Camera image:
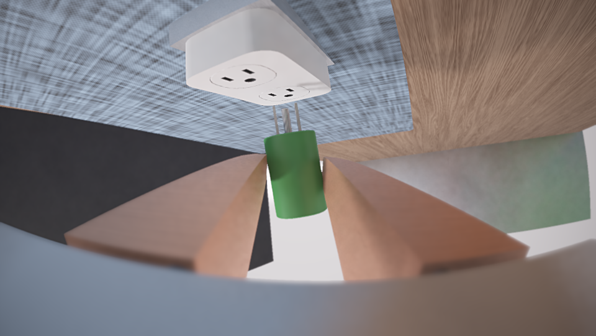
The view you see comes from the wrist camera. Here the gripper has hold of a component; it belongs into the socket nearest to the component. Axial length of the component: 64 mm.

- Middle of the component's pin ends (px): (284, 106)
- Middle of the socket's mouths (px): (284, 94)
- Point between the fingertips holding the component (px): (294, 167)
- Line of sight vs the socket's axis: 74°
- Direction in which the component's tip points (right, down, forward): [-0.16, -0.99, -0.03]
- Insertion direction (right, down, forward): [-0.13, -0.99, -0.01]

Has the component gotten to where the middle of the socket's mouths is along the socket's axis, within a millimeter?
No
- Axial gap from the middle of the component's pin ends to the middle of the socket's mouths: 11 mm
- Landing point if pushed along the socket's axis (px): (282, 89)
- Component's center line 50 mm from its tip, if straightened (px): (295, 190)

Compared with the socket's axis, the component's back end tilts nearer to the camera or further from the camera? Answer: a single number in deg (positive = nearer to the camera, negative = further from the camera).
-1

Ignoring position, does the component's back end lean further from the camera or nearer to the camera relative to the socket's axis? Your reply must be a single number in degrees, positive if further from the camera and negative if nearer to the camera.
+1

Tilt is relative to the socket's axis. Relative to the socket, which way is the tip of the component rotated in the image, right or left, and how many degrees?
Left, 2 degrees

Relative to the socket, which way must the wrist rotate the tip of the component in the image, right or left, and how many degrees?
Right, 2 degrees

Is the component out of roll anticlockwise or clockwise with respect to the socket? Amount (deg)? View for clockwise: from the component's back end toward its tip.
Clockwise, 26°

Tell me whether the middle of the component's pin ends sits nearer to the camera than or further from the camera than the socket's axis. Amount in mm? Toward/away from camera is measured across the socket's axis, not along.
Can't tell exactly from this view: probably between 19 mm nearer and 8 mm nearer. I'd look again from closer, or from another side.
